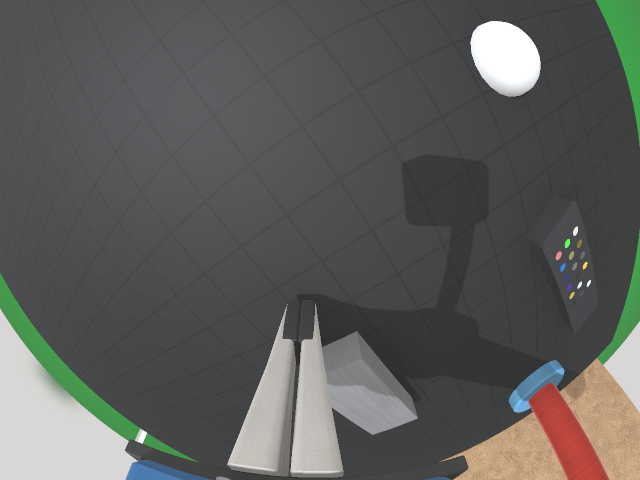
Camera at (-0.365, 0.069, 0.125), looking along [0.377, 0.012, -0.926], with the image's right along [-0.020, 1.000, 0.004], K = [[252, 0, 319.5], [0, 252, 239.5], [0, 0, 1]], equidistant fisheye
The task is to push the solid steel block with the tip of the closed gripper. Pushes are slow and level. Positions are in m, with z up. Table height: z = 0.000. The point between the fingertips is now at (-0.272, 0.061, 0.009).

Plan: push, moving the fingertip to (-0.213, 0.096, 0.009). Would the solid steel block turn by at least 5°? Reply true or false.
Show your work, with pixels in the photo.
The push goes from (302, 312) to (351, 373).
In the photo, it goes mostly down.
The center of mass is at (366, 393).
The push's line passes through the center of mass.
Pushing down, through the center of mass, slides it with almost no turn.
Answer: false
